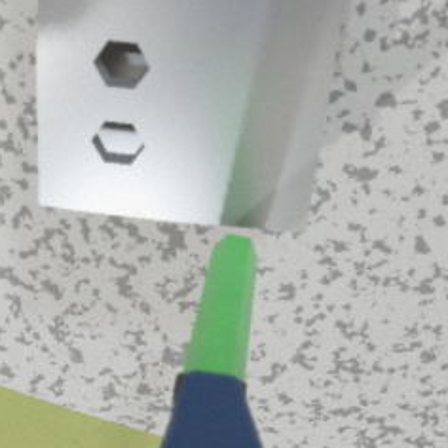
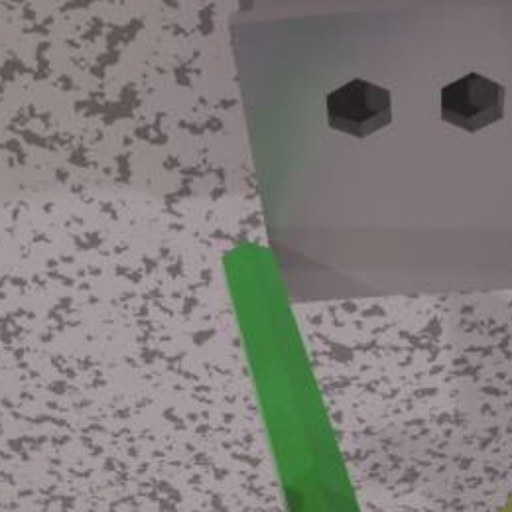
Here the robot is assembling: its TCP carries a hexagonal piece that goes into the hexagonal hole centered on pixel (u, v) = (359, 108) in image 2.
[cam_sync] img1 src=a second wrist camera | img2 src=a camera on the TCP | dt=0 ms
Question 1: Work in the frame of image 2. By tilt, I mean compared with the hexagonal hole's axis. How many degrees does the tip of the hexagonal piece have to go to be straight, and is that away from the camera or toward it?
5.9°, toward the camera

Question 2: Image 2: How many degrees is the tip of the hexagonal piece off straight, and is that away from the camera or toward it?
5.9°, away from the camera

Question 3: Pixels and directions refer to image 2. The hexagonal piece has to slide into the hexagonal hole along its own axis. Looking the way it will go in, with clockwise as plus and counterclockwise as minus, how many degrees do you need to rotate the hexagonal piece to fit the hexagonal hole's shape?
-5.2°

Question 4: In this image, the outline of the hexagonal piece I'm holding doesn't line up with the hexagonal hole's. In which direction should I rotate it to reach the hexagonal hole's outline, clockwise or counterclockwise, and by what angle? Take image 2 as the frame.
Counterclockwise, 5.2°.

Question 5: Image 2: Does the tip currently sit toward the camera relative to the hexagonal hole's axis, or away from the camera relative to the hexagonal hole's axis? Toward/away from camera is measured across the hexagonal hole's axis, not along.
Away

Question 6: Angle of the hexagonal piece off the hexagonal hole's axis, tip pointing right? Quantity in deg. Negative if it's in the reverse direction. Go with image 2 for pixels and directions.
-11.8

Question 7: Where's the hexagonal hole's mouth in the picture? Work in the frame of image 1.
[118, 143]

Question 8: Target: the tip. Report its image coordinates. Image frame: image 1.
[235, 253]

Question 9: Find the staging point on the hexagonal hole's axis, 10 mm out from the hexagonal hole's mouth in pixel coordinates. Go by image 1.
[111, 164]

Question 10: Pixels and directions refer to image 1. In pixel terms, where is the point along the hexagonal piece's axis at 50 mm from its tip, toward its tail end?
[217, 355]

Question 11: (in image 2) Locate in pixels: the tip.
[246, 264]

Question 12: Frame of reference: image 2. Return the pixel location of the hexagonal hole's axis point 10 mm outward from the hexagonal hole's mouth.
[362, 135]

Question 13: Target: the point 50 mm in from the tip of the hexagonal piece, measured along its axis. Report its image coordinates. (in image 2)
[296, 428]

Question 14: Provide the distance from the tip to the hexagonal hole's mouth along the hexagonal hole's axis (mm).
5 mm

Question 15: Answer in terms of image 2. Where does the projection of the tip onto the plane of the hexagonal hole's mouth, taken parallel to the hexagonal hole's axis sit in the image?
[247, 247]

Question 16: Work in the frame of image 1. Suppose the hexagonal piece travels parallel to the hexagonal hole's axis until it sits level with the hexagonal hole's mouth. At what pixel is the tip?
[235, 240]
